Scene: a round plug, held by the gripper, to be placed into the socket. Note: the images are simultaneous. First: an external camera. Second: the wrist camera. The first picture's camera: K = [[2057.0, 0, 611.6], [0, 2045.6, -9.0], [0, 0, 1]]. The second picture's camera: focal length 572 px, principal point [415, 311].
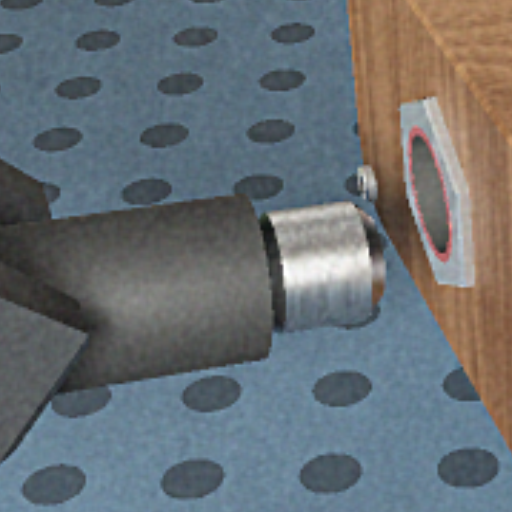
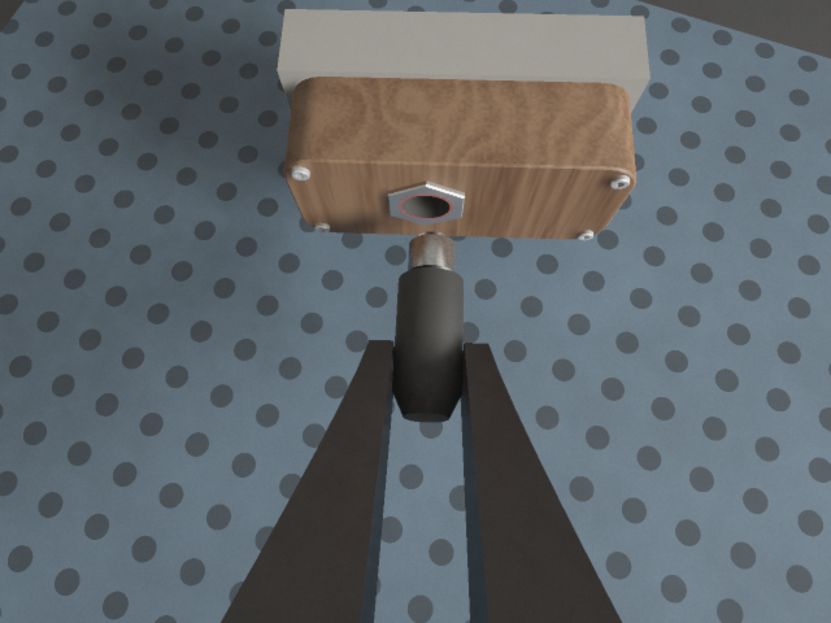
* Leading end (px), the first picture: [373, 257]
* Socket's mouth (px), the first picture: [429, 194]
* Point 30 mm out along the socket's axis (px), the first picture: [172, 253]
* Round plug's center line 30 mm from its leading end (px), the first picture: [109, 298]
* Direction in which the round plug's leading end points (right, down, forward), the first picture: [0.93, -0.10, 0.36]
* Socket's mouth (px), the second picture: [425, 207]
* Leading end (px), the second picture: [432, 239]
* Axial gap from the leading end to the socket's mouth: 7.9 mm
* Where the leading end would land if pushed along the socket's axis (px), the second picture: [433, 215]
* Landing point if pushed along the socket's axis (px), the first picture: [438, 242]

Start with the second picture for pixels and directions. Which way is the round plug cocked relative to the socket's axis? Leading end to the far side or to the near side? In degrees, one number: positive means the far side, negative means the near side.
5.4

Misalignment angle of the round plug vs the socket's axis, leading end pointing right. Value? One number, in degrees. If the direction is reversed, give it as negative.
0.3

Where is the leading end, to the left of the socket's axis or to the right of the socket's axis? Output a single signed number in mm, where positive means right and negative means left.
2.3

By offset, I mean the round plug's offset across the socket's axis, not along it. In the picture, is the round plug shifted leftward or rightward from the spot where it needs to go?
It's shifted rightward.

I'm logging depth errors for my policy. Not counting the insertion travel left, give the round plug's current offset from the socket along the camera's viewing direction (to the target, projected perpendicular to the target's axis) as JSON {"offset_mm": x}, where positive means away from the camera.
{"offset_mm": 5.3}

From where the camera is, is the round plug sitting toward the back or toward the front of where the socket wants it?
back

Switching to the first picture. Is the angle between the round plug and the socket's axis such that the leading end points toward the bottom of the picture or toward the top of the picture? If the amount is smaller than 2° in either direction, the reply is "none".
Down

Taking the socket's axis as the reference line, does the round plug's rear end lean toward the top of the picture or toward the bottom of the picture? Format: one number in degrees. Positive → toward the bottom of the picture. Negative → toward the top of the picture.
-4.7
